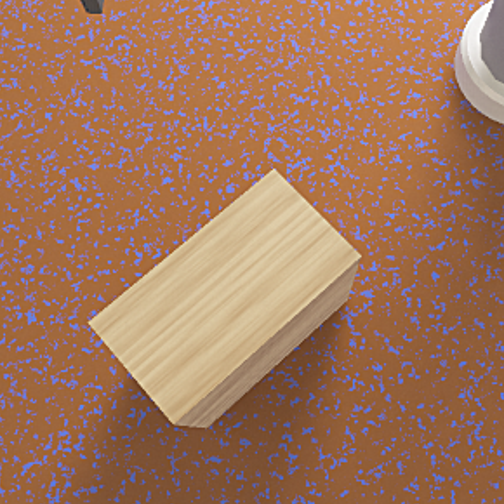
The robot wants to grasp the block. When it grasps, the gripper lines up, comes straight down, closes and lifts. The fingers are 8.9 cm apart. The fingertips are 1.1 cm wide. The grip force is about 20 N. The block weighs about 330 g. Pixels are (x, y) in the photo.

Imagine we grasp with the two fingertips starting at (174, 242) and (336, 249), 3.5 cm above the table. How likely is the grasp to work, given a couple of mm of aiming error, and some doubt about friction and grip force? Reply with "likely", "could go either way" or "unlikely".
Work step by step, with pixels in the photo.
Way in: clear.
The fingers overlap it by 4.7 cm from their tips.
They meet a corner or a slope.
That's too steep for friction to hold.
Answer: unlikely
